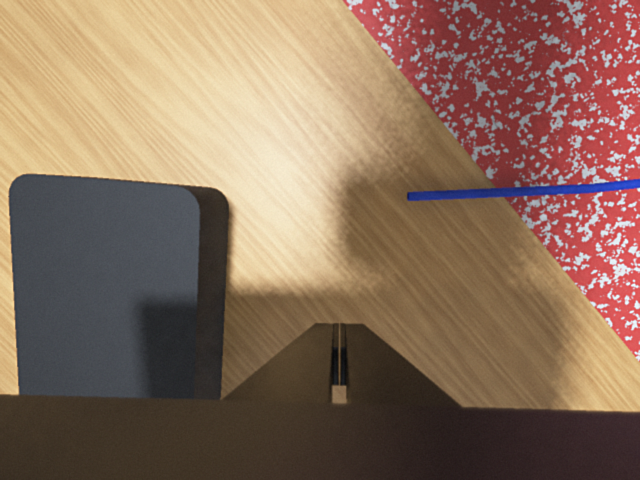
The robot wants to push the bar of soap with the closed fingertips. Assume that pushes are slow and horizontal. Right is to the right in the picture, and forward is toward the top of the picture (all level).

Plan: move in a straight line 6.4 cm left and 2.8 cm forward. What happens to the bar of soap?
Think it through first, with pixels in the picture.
The push goes from (339, 339) to (144, 254).
In the picture, it goes mostly left.
The center of mass is at (130, 311). Projected to the push's height, it's at (121, 316).
The push's line passes above the center of mass.
Pushing left, above the center of mass, turns it counterclockwise.
Answer: It slides, and turns counterclockwise by about 30° (seen from above).
